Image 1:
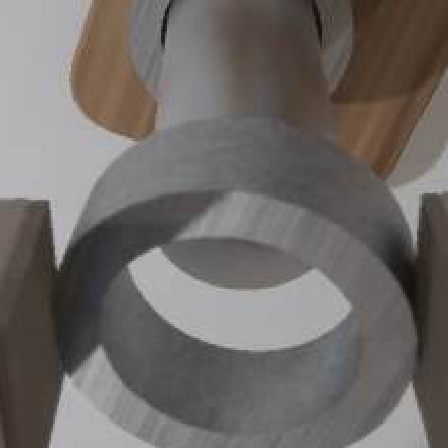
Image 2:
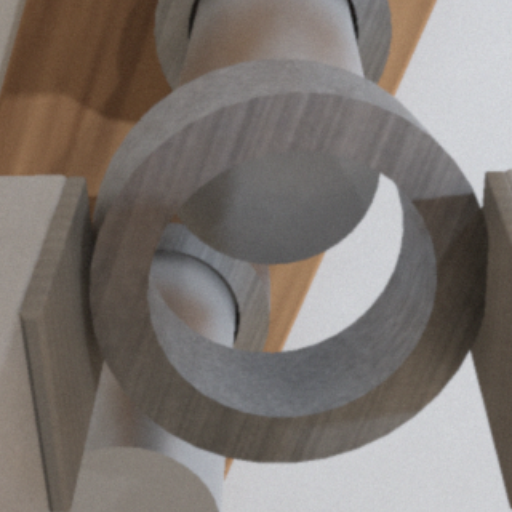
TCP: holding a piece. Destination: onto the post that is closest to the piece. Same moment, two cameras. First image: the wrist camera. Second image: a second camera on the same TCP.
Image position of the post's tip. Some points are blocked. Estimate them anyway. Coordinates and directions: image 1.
[246, 208]
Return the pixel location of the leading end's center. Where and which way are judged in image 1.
[244, 261]
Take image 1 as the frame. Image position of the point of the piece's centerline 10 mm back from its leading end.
[232, 325]
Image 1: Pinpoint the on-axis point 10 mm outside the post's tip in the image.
[248, 256]
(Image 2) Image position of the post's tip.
[271, 167]
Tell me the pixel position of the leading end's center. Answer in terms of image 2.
[275, 236]
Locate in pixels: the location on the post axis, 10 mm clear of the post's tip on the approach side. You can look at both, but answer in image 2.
[270, 206]
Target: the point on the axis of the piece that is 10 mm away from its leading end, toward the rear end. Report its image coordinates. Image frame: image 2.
[290, 278]
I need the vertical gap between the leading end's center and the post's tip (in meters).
0.0134 m
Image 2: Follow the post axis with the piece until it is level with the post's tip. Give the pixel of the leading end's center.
[275, 181]
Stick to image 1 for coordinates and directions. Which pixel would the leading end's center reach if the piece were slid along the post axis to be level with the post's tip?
[242, 196]
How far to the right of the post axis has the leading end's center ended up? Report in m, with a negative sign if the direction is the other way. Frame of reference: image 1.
-0.0004
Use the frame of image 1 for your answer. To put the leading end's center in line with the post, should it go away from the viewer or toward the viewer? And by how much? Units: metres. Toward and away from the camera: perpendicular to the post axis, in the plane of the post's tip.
away, 0.0017 m
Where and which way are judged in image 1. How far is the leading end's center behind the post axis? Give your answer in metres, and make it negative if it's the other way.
-0.0017
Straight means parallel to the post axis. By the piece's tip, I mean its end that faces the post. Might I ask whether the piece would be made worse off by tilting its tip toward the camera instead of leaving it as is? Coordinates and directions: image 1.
Yes
